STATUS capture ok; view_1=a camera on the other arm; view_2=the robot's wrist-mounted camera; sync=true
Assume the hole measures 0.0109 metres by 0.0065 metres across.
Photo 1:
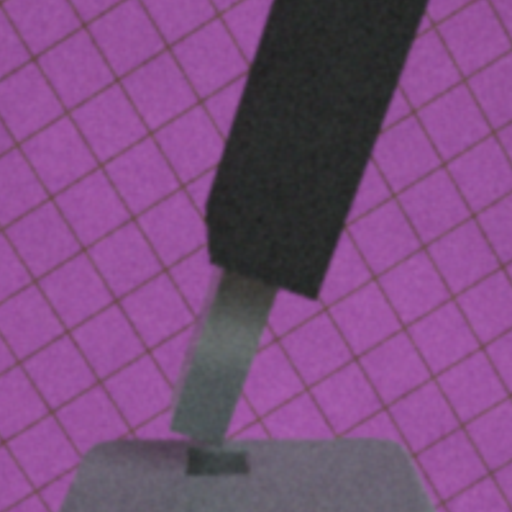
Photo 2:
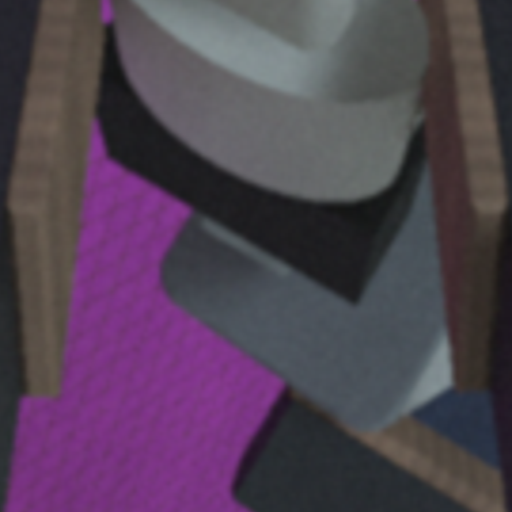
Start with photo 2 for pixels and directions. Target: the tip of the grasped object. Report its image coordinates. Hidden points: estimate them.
(258, 230)

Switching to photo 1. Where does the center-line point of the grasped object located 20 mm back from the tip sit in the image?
(254, 251)

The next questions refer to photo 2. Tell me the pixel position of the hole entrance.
(289, 217)

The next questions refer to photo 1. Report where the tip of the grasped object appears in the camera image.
(194, 423)

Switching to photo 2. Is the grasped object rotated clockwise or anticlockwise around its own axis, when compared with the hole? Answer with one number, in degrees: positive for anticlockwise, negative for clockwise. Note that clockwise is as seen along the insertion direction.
3

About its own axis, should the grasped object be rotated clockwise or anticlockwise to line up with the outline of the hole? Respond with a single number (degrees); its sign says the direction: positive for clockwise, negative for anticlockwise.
3

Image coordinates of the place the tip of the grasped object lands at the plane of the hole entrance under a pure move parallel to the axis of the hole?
(267, 229)

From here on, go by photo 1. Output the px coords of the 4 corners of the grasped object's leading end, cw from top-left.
(170, 400), (217, 416), (220, 447), (169, 431)

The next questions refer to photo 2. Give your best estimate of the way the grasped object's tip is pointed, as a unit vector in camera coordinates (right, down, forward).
[-0.07, 0.39, 0.92]

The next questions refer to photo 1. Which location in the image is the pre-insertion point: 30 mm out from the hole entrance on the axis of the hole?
(210, 176)

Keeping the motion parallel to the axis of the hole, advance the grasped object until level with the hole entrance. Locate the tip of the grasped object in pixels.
(195, 457)

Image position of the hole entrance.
(216, 460)

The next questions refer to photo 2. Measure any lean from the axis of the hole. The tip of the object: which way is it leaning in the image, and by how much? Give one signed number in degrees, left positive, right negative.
15°

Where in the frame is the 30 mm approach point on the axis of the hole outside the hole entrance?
(211, 224)

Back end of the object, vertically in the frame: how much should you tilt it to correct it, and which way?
14°, down

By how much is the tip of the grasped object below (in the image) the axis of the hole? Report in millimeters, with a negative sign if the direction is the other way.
1.3

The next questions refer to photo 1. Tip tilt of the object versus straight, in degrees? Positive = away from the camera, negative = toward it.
+6°

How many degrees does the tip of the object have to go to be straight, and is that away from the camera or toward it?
6°, toward the camera
